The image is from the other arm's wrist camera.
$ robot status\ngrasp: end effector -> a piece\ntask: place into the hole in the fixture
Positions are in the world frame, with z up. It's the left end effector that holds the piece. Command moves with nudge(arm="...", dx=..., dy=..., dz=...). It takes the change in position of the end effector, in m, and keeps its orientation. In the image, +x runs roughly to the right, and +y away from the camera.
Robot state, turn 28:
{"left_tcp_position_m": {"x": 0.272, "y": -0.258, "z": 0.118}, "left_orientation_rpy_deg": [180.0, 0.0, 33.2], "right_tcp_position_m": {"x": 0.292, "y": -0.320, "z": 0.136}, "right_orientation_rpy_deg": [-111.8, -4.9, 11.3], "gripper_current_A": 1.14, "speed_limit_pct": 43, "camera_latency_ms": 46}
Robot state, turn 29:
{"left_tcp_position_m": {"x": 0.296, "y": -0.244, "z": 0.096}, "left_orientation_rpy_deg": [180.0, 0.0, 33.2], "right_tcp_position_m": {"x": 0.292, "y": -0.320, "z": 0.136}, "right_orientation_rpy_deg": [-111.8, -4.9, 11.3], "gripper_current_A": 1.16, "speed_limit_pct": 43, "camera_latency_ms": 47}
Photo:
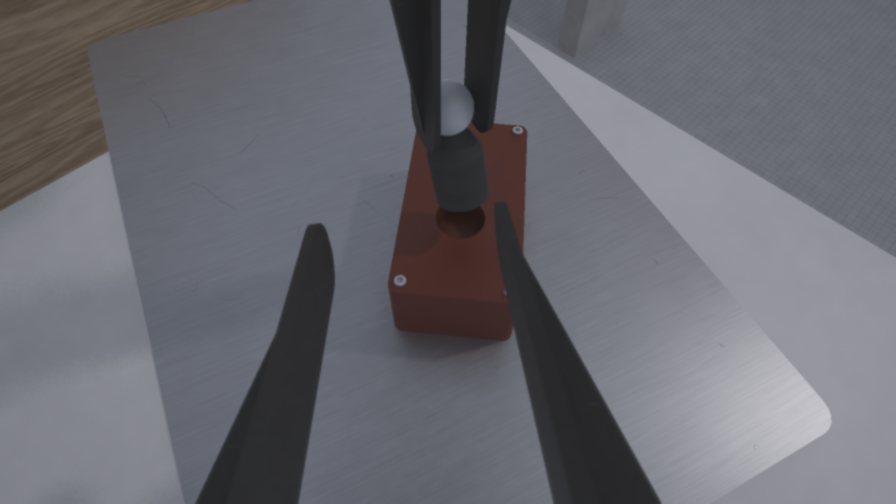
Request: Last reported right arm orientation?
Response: [-111.8, -4.9, 11.3]
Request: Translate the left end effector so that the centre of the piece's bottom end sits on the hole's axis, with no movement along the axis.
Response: nudge(arm="left", dx=-0.001, dy=0.004, dz=0.000)
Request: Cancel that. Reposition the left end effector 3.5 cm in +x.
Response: nudge(arm="left", dx=0.035, dy=0.000, dz=0.000)
